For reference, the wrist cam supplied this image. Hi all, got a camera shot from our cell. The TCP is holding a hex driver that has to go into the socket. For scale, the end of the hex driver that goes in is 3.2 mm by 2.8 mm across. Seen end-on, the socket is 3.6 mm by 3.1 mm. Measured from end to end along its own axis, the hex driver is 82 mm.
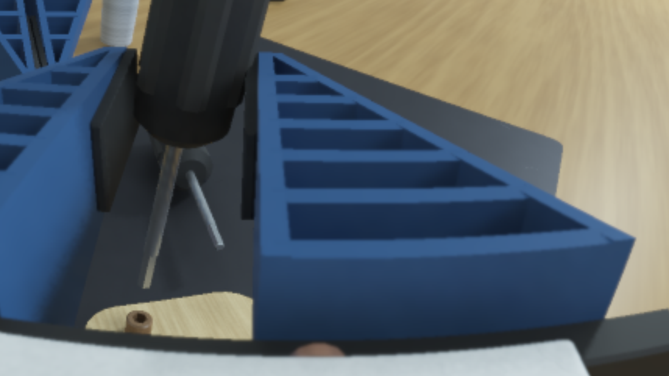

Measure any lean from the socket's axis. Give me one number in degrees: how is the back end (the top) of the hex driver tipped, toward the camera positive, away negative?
+2.6°

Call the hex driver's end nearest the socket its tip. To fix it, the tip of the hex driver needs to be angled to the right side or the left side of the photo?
It needs to be angled to the right side.

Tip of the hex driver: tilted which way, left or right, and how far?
3.4° to the left

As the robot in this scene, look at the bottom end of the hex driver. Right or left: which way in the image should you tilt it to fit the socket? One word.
right
